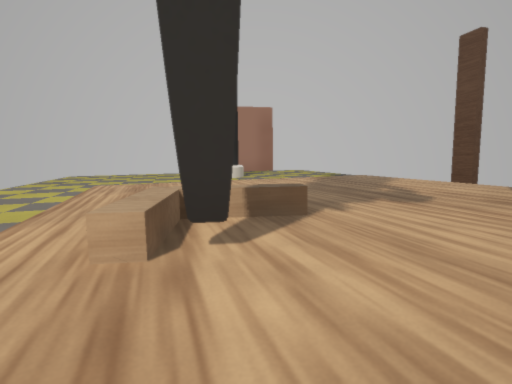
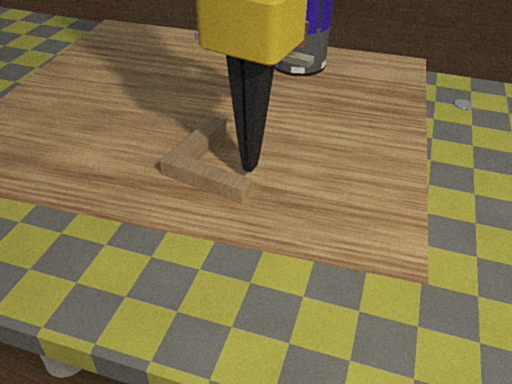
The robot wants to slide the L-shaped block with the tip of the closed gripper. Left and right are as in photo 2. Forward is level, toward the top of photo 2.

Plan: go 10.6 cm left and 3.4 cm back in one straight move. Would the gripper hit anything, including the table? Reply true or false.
true
